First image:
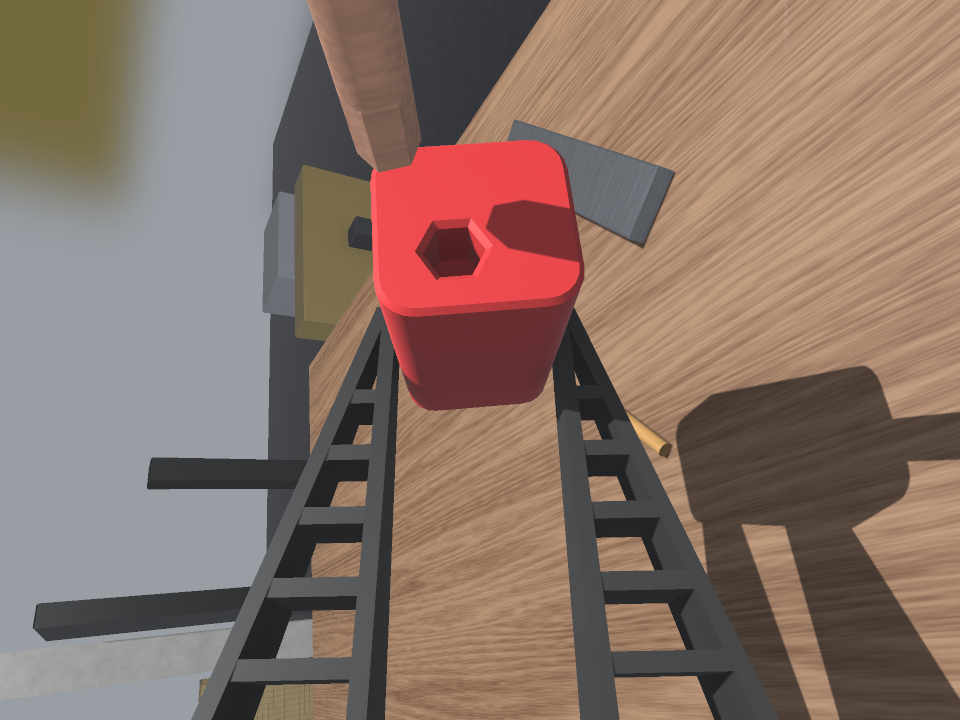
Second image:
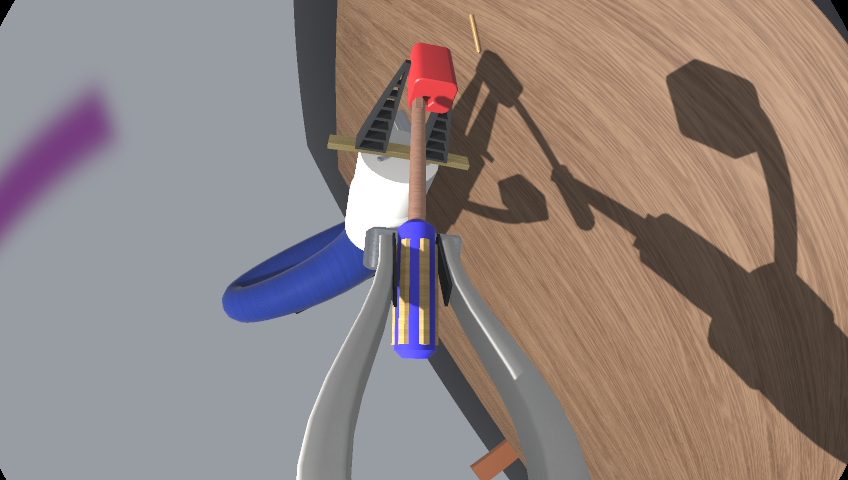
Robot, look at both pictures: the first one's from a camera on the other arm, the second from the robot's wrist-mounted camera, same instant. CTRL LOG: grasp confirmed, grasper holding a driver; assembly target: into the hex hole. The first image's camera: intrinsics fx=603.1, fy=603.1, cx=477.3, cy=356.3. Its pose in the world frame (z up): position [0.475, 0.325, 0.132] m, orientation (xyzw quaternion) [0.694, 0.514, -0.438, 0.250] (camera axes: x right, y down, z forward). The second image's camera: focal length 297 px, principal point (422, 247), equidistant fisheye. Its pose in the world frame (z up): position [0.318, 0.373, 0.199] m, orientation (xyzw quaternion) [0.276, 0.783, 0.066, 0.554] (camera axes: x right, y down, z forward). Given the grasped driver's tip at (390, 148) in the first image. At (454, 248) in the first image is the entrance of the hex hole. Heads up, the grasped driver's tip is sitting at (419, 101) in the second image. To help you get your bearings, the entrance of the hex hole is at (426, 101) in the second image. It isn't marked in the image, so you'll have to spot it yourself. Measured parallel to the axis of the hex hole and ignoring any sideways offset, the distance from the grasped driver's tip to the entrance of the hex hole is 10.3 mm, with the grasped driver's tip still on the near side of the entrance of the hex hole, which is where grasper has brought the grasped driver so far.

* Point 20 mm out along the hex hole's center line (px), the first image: (448, 140)
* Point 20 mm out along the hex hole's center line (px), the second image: (427, 123)
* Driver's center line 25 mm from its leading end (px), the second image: (418, 132)
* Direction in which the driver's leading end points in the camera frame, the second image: [0.01, -0.93, 0.37]
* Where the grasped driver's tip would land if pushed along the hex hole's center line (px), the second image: (418, 90)
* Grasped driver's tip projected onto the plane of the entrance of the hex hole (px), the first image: (400, 201)

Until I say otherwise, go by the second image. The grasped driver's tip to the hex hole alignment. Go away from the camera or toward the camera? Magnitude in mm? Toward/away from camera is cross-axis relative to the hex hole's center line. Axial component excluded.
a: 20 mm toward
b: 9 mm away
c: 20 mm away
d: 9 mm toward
b

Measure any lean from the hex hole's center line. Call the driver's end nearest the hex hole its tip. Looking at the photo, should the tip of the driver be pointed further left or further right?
It should be pointed further left.

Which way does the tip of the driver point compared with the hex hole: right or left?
Right

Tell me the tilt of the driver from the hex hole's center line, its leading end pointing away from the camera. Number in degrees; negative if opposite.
1

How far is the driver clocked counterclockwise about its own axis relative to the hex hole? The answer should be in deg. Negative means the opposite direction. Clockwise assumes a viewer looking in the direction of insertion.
9
